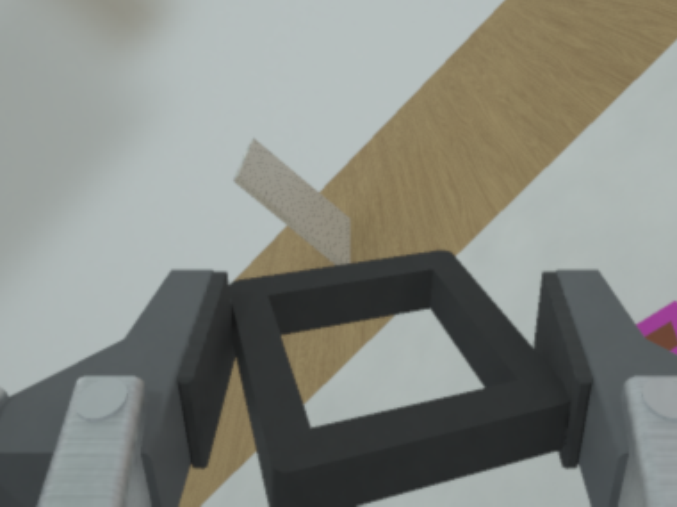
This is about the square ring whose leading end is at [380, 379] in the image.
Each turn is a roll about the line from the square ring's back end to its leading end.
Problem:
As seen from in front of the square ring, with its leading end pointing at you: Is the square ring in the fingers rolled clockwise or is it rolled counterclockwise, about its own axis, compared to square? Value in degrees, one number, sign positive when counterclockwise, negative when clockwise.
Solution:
-20

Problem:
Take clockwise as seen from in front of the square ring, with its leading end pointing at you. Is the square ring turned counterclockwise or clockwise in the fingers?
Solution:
clockwise

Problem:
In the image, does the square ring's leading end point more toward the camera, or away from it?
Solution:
away
